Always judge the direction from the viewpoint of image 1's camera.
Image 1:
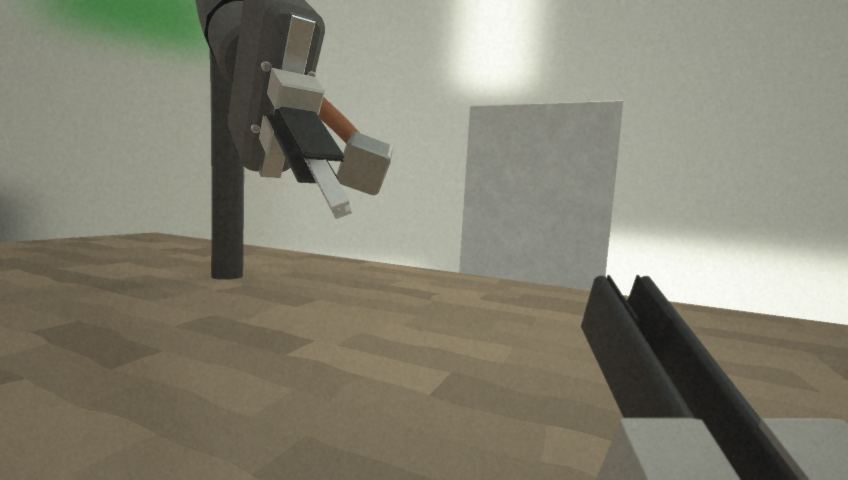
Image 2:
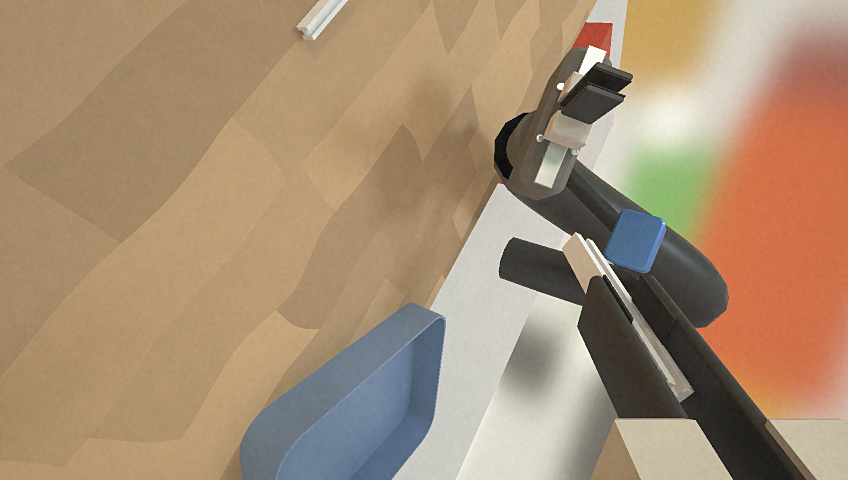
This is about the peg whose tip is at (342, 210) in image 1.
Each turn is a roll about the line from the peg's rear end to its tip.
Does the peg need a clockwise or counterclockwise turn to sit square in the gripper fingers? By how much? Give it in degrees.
27.5° clockwise
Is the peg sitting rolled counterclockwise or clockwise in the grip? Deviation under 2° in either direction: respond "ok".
counterclockwise
